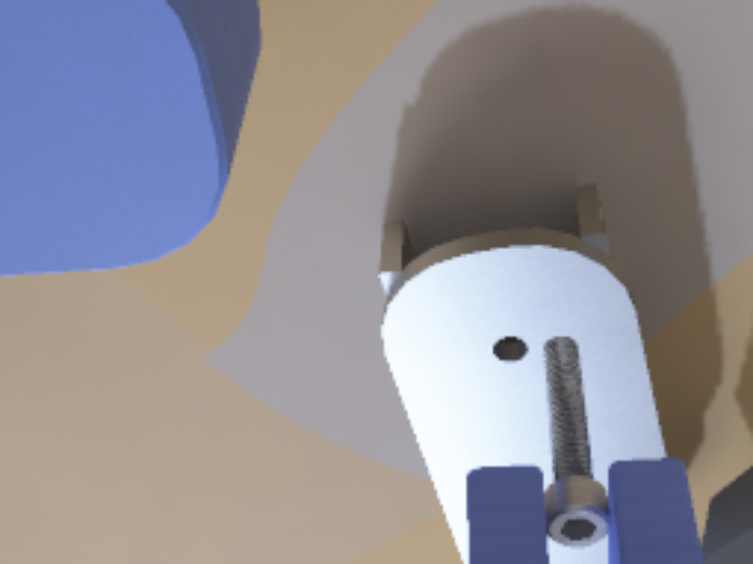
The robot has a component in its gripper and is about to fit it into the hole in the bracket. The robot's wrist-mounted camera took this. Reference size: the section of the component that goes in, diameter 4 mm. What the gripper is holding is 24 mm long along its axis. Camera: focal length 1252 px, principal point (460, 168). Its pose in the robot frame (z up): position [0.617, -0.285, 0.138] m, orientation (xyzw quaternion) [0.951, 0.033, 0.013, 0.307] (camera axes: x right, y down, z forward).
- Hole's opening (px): (510, 349)
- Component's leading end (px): (560, 347)
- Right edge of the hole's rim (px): (527, 348)
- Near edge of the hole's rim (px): (509, 336)
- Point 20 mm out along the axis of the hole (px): (516, 464)
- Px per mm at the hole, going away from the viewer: 5.4
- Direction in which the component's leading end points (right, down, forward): [0.00, -0.58, 0.81]
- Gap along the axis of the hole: 23.2 mm
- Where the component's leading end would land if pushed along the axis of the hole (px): (547, 217)
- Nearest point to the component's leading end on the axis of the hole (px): (517, 484)
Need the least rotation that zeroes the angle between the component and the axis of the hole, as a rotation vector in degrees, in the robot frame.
[0, 0, 0]
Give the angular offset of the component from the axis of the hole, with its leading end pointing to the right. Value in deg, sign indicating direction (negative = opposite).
0.0
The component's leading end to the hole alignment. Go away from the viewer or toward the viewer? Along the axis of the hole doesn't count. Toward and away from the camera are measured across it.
Away
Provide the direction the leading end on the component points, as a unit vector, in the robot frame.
[0.00, 0.00, -1.00]
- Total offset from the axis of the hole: 23.0 mm
